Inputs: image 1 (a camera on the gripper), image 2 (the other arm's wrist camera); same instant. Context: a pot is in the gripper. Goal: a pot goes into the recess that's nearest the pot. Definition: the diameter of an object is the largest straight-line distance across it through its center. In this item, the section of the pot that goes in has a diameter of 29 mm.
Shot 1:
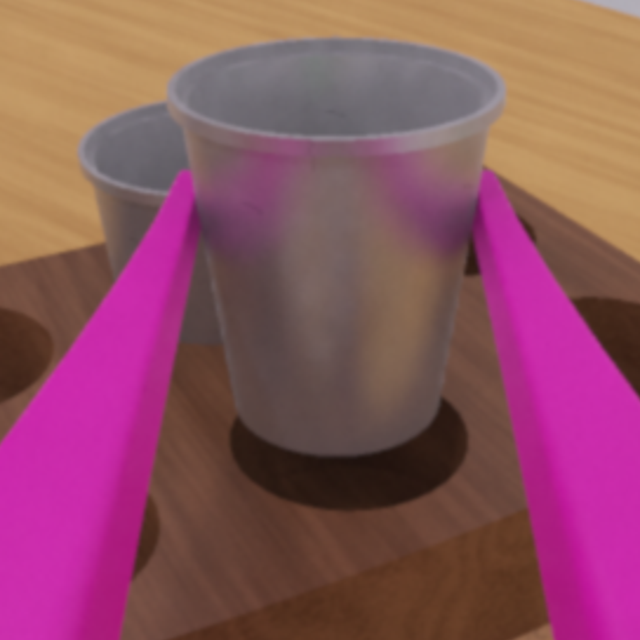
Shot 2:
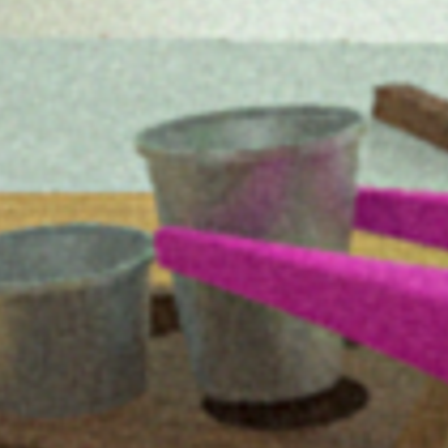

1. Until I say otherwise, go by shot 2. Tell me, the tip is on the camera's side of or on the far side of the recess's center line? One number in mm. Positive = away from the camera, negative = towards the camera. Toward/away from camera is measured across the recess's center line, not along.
0.9
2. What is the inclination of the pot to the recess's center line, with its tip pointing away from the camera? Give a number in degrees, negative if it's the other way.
-1
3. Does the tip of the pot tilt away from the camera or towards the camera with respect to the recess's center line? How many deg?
1° towards
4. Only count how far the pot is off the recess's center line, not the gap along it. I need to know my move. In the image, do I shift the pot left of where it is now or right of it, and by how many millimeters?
Right of it, 3.4 mm
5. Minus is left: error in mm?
-3.4 mm
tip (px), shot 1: (337, 397)
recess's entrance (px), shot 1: (349, 435)
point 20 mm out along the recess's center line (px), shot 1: (349, 314)
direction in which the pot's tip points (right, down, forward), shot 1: [0.00, 0.92, 0.38]
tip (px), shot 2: (267, 376)
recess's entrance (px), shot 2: (285, 398)
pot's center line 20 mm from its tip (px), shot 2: (260, 275)
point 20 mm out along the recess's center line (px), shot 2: (281, 299)
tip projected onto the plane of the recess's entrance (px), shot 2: (267, 397)
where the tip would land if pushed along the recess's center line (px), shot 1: (337, 422)
